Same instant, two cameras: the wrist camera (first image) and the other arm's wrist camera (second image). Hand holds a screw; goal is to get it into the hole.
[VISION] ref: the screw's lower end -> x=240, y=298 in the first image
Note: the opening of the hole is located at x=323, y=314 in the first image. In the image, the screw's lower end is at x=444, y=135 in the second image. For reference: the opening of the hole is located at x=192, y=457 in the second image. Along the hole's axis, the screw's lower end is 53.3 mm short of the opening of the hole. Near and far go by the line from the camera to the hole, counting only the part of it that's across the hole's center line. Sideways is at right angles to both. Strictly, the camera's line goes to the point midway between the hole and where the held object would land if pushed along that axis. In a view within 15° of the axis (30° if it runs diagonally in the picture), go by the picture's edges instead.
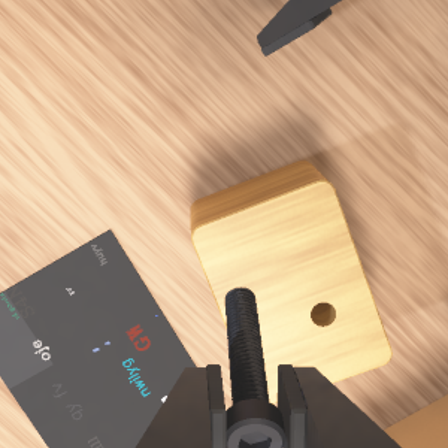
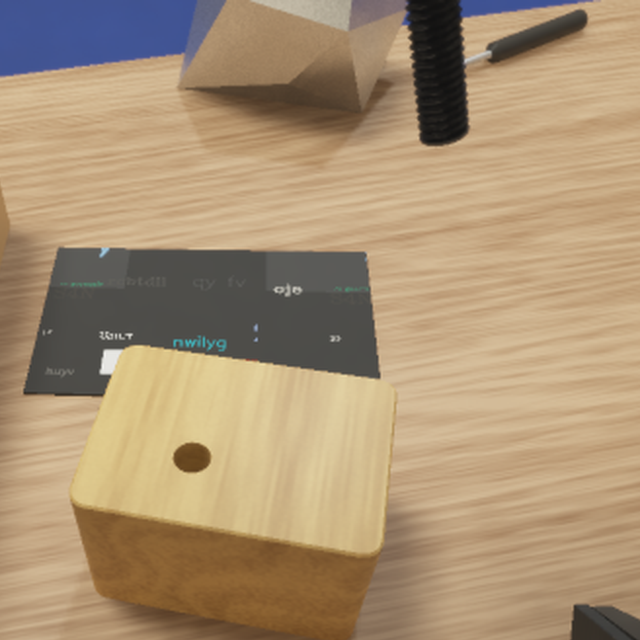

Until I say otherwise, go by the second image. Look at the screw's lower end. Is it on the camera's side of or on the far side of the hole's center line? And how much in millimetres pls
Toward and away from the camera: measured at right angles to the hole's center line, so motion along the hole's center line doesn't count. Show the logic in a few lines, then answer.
The second image: tip at x=444, y=135, hole at x=192, y=457
The first image: tip at x=240, y=298, hole at x=323, y=314
Let g be the gap along the axis, d the offset away from the second image's camera, and s the offset to the right in the second image
s ≈ 30.2 mm
In the second image it looks 38.0 mm out along the axis: 0.59 g + 0.79 d - 0.15 s = 38.0
In the first image it looks -12.4 mm across the axis (right is positive): -1.0 d + 0.05 s = -12.4
Solving: g = 53.5 mm, d = 13.9 mm
Answer: Far side, 13.9 mm
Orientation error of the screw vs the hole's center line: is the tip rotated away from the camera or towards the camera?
Towards
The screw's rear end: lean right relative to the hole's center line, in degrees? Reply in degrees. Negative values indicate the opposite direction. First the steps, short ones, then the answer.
Tip at x=444, y=135
10 mm back along its center line: x=437, y=50
If it were straight, that would be at x=466, y=52
The difference has a component of 27.3 px left
At about 9.13 px/mm, that's 27.3 / 9.13 = 3.0 mm
Its rear end leans asin(3.0 / 10) = 17° that way, so its tip points right
Answer: -17
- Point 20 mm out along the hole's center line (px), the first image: x=338, y=343
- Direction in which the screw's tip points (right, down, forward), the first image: [0.02, -0.53, 0.85]
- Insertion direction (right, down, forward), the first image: [0.02, -0.22, 0.97]
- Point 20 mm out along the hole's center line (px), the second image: x=189, y=379
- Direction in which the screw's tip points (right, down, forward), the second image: [0.30, 0.69, 0.66]
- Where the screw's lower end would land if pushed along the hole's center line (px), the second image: x=372, y=414
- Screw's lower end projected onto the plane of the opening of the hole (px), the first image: x=225, y=232
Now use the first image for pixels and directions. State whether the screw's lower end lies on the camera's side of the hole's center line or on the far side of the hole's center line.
Camera's side
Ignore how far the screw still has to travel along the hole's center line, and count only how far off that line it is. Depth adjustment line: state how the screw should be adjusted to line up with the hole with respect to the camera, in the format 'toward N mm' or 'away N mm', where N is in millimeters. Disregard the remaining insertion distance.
away 29.5 mm
